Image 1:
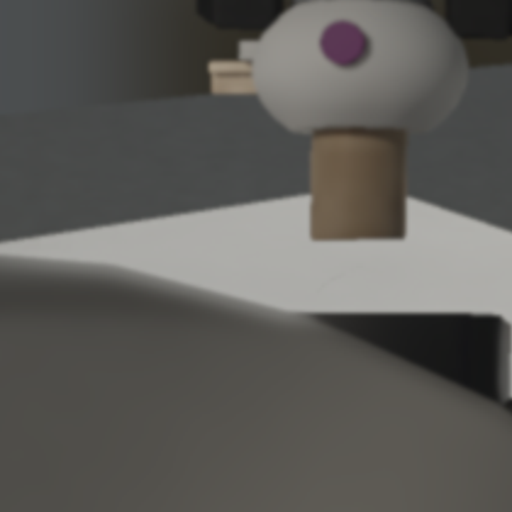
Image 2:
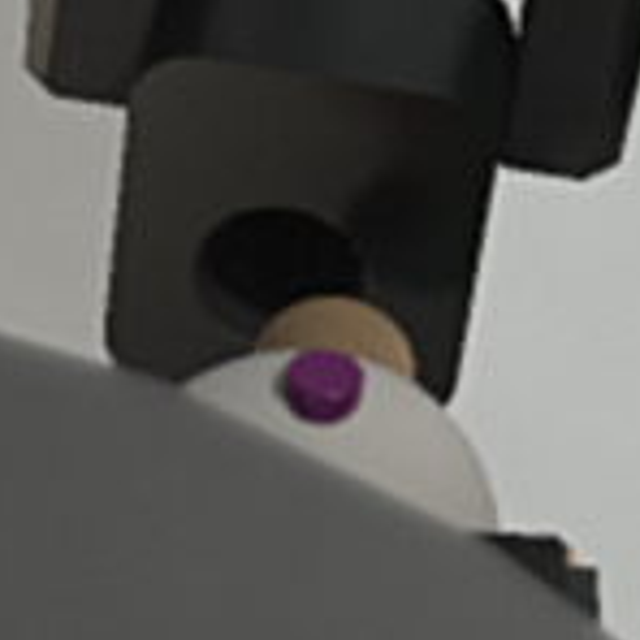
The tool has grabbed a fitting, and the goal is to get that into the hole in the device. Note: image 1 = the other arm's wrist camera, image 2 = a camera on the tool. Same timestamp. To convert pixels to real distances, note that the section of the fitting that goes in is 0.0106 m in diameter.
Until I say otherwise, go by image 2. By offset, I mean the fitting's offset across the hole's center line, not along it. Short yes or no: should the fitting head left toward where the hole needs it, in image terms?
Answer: Yes

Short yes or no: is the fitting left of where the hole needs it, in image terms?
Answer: No

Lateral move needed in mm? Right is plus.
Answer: -4.8 mm

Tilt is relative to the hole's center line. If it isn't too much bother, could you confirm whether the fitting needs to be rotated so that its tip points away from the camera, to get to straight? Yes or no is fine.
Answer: No
